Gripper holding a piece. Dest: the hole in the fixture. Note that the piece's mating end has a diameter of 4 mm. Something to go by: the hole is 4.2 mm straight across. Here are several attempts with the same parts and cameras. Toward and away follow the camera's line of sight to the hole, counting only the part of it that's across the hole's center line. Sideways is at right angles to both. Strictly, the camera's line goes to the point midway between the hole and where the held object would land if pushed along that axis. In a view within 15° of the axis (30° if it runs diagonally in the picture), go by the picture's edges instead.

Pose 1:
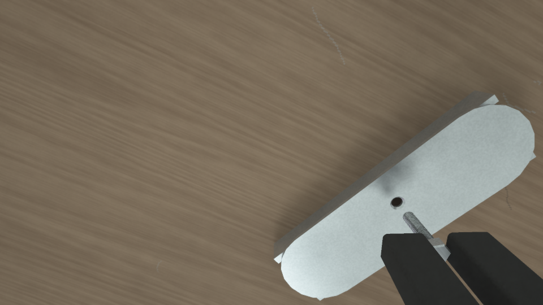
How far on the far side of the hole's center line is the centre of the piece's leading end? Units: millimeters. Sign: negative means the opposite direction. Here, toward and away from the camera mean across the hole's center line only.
0.0
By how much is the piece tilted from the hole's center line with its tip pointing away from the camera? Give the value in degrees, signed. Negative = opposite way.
0.0
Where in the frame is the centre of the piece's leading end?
(408, 216)
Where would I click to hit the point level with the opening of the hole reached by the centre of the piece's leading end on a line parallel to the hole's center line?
(397, 203)
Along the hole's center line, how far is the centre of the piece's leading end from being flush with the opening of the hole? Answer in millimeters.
9.0 mm

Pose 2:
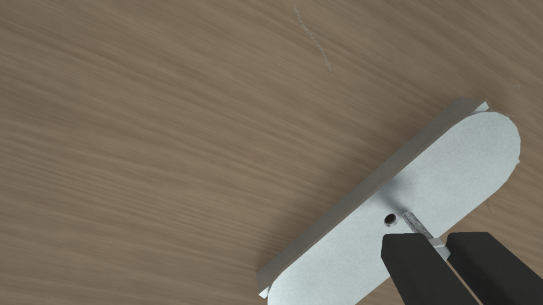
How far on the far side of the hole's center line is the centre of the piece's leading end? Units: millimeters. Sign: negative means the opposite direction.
3.2
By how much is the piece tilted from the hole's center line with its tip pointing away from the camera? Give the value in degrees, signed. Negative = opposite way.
7.5
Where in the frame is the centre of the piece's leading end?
(408, 216)
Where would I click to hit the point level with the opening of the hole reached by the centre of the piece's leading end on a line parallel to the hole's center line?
(407, 215)
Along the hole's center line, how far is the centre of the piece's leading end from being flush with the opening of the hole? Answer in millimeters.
0.5 mm

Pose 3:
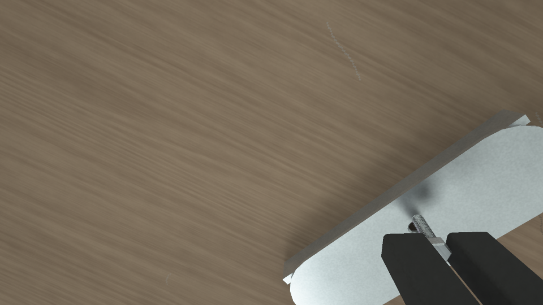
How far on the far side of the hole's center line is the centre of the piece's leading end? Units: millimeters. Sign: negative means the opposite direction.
-2.8
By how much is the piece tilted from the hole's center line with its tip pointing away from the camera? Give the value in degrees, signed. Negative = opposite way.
5.0
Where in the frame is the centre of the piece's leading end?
(417, 219)
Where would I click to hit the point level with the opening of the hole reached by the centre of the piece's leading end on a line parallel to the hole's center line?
(417, 218)
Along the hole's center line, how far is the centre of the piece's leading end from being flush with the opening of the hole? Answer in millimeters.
0.3 mm

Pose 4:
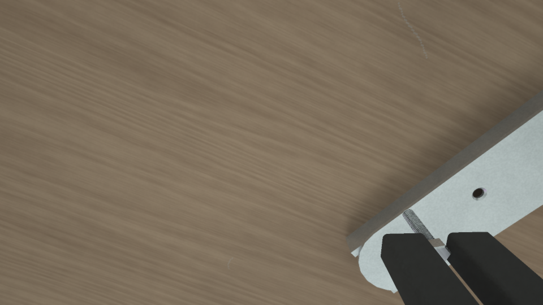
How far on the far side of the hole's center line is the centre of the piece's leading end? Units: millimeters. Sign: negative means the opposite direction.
-23.2
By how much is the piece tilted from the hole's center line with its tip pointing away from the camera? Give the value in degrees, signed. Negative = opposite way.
-3.0
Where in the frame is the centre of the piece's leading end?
(407, 213)
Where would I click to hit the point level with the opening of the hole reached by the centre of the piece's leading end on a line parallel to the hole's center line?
(394, 197)
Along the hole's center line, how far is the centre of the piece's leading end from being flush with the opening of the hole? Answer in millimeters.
11.7 mm

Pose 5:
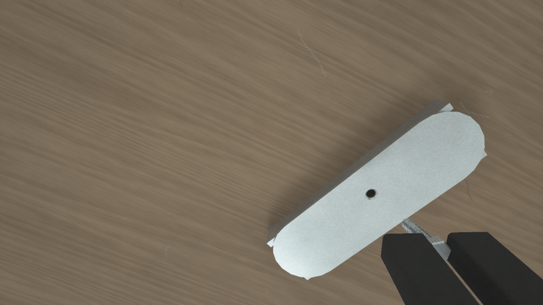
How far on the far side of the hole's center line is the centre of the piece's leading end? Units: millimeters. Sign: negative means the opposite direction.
-0.7
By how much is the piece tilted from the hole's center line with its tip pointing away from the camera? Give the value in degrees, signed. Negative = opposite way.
7.9
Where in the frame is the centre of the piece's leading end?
(406, 223)
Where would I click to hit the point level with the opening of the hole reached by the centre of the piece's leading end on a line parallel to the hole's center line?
(380, 187)
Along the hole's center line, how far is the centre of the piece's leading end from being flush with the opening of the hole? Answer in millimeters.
27.7 mm

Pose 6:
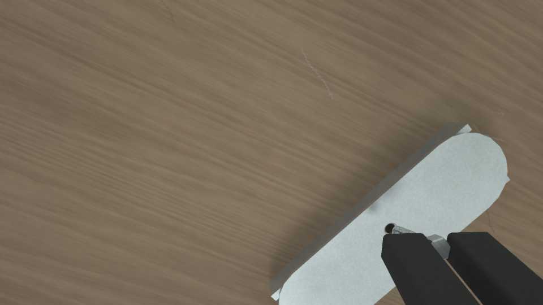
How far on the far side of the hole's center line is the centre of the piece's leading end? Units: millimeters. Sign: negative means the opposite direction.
-5.3
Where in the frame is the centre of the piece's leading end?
(397, 231)
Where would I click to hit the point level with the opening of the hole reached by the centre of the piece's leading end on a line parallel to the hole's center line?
(383, 219)
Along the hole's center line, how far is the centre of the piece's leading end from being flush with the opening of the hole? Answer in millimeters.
10.1 mm

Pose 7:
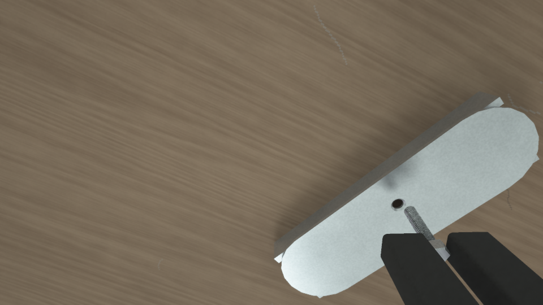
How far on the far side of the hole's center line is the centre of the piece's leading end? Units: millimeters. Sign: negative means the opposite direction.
-2.7
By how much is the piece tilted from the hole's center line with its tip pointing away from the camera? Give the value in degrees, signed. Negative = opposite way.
-5.2
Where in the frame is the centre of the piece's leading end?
(409, 210)
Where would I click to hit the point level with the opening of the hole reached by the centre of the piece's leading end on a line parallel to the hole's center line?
(399, 197)
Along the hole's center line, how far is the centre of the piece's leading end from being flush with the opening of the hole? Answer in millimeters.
8.4 mm

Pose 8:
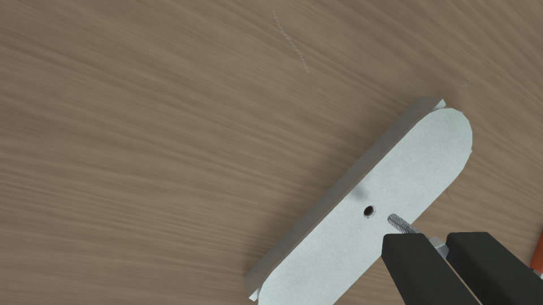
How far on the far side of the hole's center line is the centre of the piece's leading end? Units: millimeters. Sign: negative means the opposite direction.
0.6
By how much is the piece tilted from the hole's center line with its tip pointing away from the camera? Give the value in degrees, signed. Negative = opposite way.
0.0
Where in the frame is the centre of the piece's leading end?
(391, 218)
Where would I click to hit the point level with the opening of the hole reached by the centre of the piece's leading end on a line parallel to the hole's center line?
(375, 206)
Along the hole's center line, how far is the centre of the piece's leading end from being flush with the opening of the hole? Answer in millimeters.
8.6 mm
